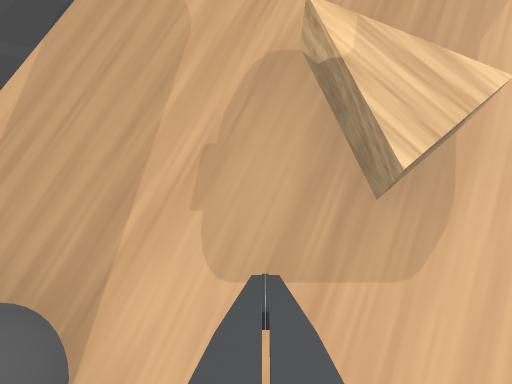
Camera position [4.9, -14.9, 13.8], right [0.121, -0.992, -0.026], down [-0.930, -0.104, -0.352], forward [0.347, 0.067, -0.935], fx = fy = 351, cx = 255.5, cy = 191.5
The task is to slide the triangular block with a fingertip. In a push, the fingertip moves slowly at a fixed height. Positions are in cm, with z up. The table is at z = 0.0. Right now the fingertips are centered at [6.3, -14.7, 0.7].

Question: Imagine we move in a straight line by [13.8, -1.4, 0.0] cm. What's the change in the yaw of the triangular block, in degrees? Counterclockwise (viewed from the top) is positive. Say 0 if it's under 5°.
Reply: -25

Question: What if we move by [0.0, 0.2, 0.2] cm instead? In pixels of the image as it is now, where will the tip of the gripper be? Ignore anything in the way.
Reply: [260, 280]

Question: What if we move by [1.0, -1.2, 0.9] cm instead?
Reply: [303, 253]

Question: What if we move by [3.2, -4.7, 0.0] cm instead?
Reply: [396, 212]
